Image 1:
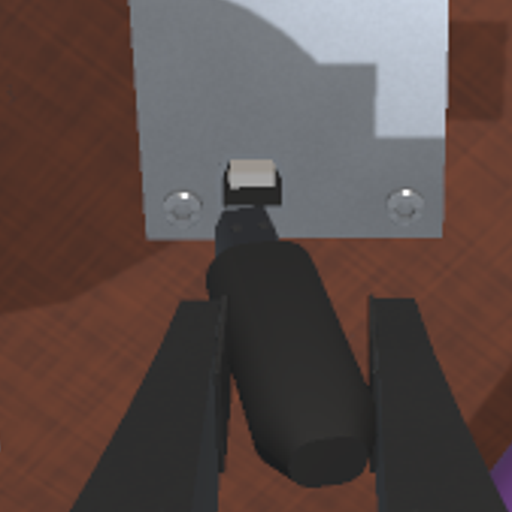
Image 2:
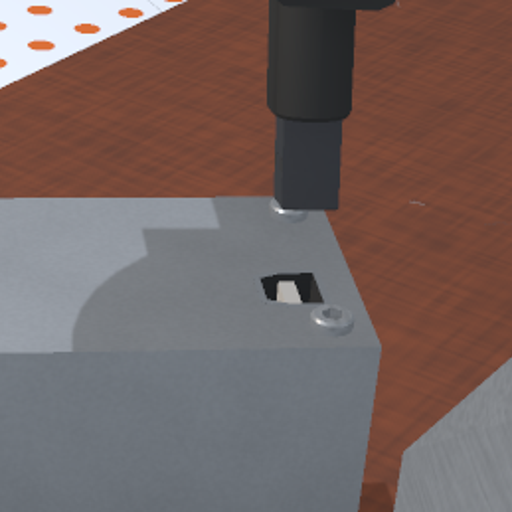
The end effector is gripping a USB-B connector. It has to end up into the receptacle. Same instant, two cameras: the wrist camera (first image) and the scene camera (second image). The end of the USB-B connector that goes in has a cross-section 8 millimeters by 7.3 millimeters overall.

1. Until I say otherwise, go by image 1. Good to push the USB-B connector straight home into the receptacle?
No. Swing the USB-B connector's tail end 12° left and 3° to the far side, pivoting on its tip. Shift the USB-B connector 1 mm to the near side. Then guide it straight in.
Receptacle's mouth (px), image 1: (251, 183)
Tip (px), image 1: (243, 231)
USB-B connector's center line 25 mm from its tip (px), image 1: (278, 326)
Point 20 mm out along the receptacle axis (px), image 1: (244, 254)
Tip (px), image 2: (304, 203)
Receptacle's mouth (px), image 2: (291, 288)
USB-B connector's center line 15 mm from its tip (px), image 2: (309, 88)
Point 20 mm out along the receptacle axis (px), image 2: (305, 152)
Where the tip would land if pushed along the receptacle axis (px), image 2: (295, 290)
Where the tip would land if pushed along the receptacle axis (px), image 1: (248, 186)
